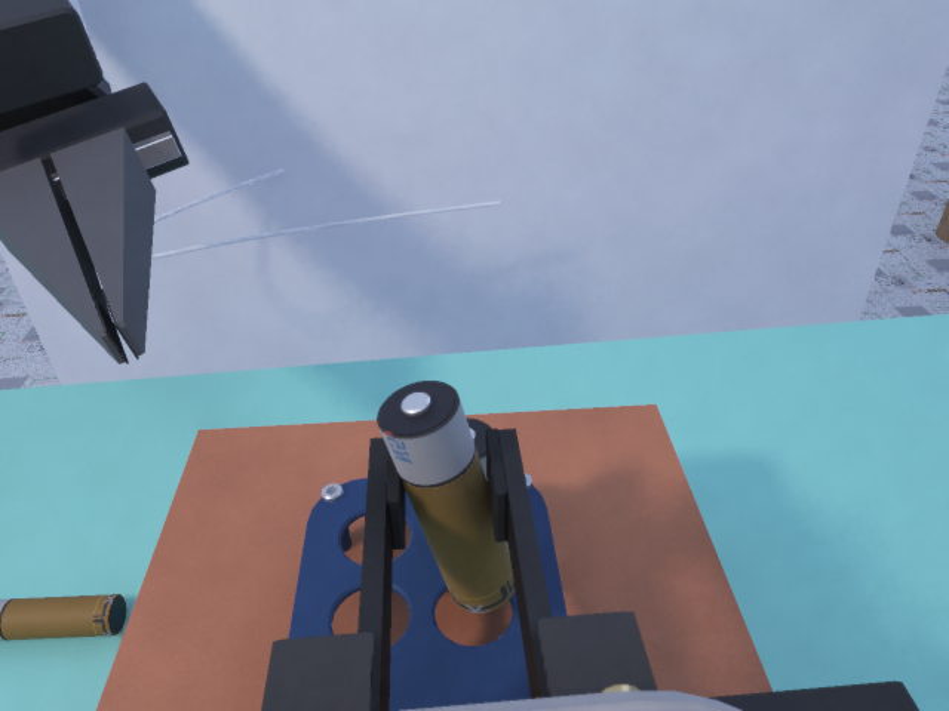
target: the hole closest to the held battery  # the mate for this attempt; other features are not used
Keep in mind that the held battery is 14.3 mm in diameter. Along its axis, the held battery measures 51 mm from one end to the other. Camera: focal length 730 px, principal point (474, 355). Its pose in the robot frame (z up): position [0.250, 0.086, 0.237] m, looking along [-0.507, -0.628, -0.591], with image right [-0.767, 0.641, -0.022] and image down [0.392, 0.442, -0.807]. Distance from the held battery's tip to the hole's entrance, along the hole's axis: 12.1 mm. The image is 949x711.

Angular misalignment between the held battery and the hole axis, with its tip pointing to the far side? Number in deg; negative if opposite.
1

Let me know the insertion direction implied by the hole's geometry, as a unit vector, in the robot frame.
[0.00, 0.00, -1.00]

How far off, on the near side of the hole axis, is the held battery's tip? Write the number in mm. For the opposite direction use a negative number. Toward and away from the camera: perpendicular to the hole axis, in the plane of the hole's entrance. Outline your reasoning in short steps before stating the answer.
Tip at (483, 583), hole at (473, 608)
Gap along the axis ≈ 12.1 mm
Pushed straight in, it lands at (484, 617)
Its miss has a component of 9.3 px to the near side
Scale that way ≈ 4.02 px/mm
Offset = 9.3 / 4.02 = 2.3 mm
Answer: 2.3

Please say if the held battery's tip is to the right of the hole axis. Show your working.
Tip at (483, 583), hole at (473, 608)
Gap along the axis ≈ 12.1 mm
Pushed straight in, it lands at (484, 617)
Its miss has a component of 10.9 px right
Scale that way ≈ 4.59 px/mm
Offset = 10.9 / 4.59 = 2.4 mm
Answer: yes

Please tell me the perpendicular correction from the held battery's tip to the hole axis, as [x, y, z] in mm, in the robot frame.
[0.4, -3.3, 0.0]

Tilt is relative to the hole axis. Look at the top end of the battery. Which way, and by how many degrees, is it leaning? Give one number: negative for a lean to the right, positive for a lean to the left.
+12°

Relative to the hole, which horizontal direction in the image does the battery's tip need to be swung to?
Left
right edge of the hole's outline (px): (512, 607)
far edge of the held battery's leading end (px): (482, 555)
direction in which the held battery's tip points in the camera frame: [0.23, 0.77, 0.59]
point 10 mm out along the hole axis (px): (472, 580)
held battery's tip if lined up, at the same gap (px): (472, 574)
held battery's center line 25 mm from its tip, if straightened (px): (481, 500)
